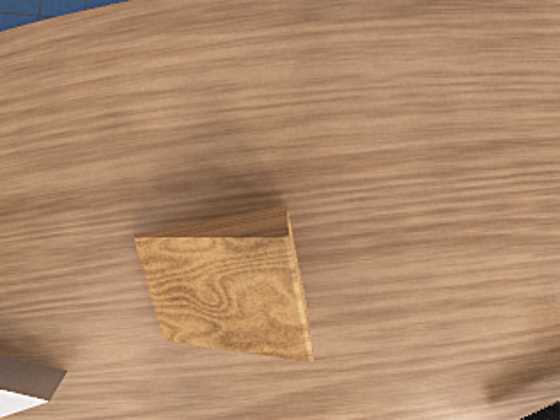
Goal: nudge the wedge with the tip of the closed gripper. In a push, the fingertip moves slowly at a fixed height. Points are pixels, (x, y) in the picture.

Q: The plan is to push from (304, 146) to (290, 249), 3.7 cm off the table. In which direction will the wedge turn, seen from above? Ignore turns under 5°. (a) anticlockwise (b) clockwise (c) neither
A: b
